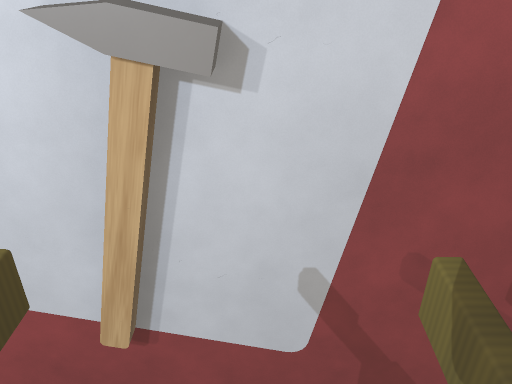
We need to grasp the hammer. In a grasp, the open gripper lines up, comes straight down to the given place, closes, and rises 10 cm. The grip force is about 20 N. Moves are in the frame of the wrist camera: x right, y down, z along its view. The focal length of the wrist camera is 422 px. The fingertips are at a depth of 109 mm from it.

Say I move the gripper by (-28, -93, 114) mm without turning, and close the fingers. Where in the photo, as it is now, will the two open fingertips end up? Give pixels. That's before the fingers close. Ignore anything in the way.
(89, 59) and (285, 61)

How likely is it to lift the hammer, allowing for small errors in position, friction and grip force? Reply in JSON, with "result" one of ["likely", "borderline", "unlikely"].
{"result": "likely"}

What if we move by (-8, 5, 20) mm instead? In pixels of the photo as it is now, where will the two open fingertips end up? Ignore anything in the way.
(31, 283) and (372, 289)

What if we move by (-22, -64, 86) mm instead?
(77, 102) and (303, 105)

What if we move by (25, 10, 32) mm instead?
(150, 289) and (463, 294)

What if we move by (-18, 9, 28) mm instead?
(12, 288) and (332, 294)
